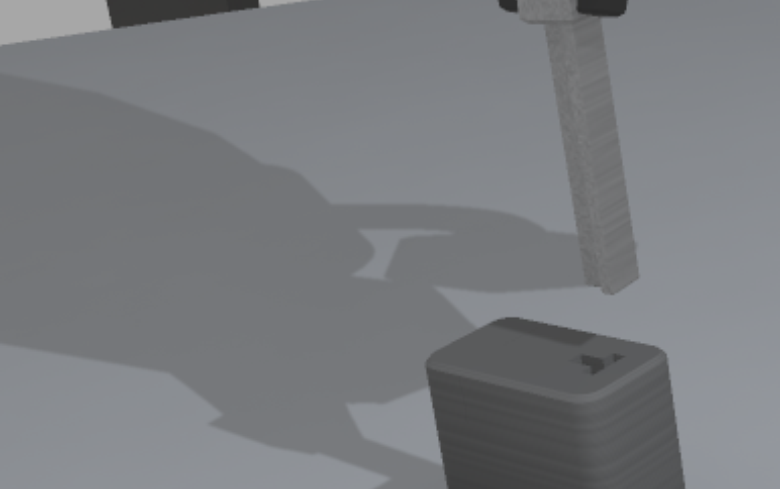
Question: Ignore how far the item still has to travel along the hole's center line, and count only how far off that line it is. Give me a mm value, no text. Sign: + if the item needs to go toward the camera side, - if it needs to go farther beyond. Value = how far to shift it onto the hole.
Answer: 5.1
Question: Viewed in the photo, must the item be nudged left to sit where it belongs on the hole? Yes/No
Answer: Yes
